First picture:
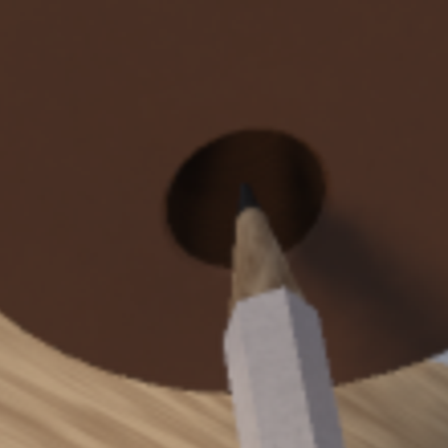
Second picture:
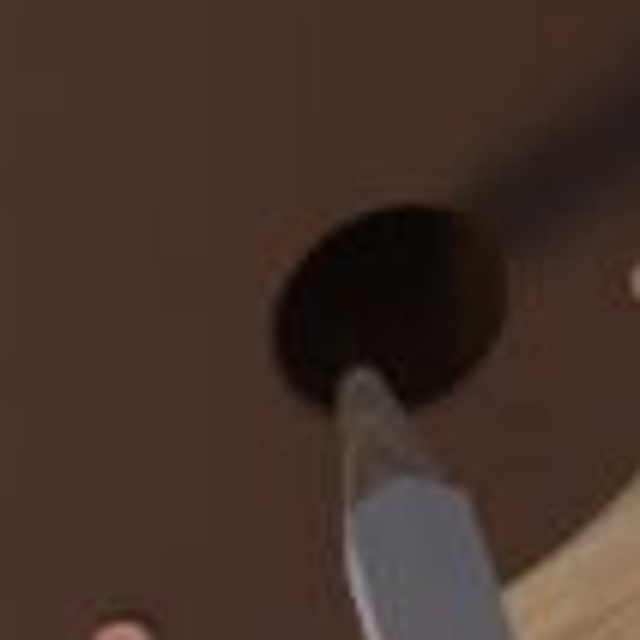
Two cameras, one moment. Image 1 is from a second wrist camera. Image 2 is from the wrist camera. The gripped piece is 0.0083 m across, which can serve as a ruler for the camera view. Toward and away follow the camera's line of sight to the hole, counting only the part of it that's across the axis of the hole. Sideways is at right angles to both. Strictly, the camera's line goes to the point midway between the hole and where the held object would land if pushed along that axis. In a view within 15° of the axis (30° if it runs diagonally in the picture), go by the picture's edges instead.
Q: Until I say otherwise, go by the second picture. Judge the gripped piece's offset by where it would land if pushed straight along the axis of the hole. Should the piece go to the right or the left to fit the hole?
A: It should go to the right.

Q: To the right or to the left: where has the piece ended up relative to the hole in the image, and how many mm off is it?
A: To the left, 3.1 mm
